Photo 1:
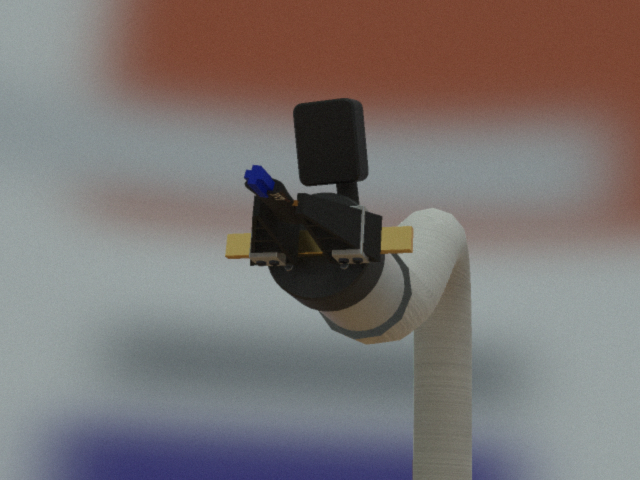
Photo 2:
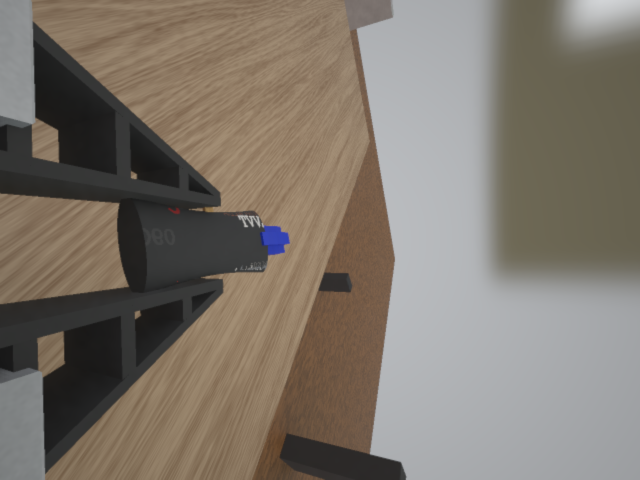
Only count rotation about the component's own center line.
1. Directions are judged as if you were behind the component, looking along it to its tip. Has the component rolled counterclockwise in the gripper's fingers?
yes
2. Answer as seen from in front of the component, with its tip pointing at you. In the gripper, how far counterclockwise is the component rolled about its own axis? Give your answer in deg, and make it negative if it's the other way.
-10
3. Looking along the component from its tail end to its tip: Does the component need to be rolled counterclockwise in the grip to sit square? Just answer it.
no
